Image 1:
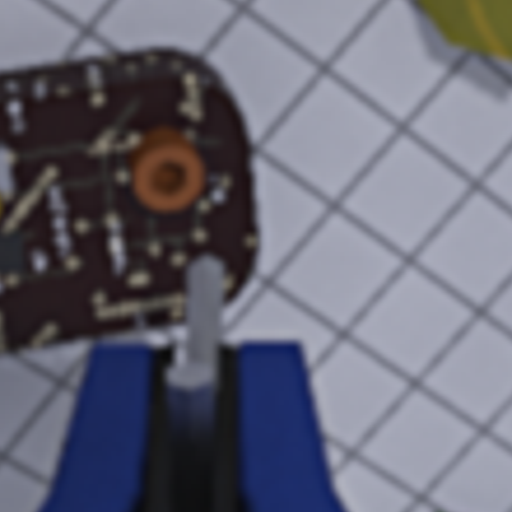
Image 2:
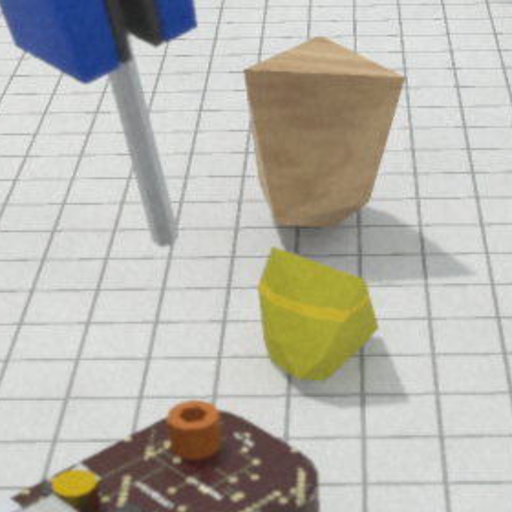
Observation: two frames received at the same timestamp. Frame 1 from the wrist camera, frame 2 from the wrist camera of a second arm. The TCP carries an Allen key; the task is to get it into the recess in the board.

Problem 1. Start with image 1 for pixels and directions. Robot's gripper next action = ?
Tilt the Allen key's tail end 10.6° right, pivoting on its tip. Roll it 3.5° counterclockwise, as seen from its tail end. Shift the Allen key 2.4 mm away from the camera. Then push it straight in.

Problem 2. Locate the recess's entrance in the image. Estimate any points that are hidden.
x=168, y=178

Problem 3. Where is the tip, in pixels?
x=206, y=271

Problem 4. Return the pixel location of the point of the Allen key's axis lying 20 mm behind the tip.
x=202, y=369

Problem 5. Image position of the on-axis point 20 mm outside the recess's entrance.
x=193, y=247

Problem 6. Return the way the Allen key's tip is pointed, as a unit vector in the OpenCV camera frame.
[-0.06, -0.61, 0.79]

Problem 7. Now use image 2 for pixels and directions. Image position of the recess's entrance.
x=192, y=414

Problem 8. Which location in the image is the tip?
x=166, y=240

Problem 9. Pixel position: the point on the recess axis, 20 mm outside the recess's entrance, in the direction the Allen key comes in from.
x=183, y=309

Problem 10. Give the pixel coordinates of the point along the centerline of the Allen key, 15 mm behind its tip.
x=144, y=156

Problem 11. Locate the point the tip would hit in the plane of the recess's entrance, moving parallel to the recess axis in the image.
x=182, y=409

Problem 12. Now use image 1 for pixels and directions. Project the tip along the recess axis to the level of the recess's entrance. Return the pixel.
x=165, y=161

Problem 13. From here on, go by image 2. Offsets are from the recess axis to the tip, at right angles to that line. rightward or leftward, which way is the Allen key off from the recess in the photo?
leftward

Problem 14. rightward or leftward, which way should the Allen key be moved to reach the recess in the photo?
rightward
